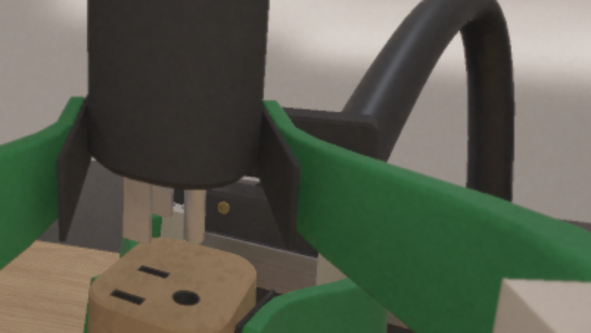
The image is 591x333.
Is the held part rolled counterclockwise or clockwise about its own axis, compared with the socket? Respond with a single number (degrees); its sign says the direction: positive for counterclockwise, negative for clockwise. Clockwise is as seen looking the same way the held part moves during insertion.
2

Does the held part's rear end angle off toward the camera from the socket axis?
yes

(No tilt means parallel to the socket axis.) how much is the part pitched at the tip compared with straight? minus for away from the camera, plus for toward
-7°

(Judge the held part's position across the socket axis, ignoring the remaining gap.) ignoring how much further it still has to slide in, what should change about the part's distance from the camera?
make it closer

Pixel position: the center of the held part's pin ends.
[169, 232]

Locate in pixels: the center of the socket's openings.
[161, 290]

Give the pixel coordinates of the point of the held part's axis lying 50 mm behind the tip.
[175, 17]

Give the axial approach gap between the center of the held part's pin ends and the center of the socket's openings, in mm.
11.3 mm

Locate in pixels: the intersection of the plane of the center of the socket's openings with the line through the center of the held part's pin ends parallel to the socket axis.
[167, 280]

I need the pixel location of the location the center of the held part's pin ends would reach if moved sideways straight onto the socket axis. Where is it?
[162, 240]

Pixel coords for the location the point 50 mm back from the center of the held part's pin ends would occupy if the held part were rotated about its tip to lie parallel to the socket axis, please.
[175, 15]
